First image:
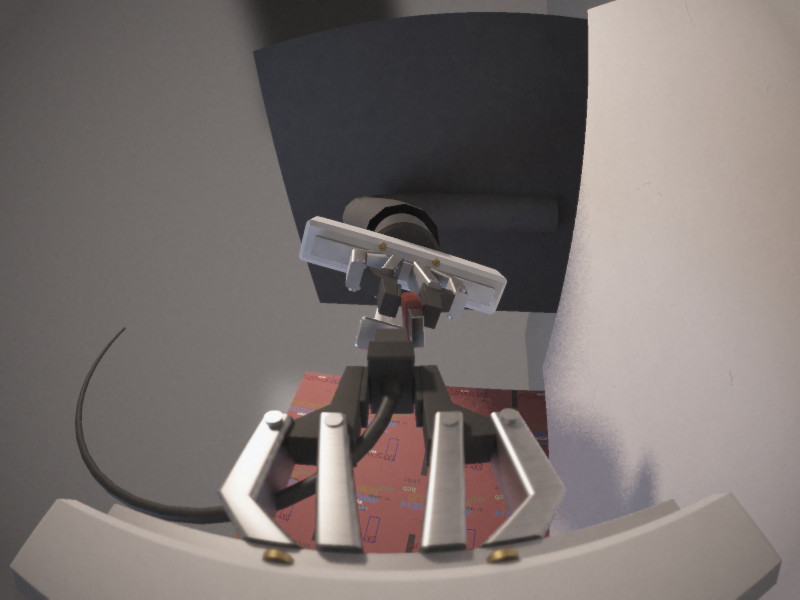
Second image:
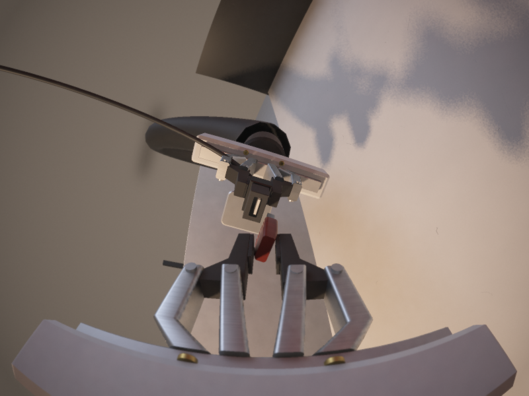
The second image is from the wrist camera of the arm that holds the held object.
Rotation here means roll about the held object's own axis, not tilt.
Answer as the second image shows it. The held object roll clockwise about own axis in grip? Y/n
yes
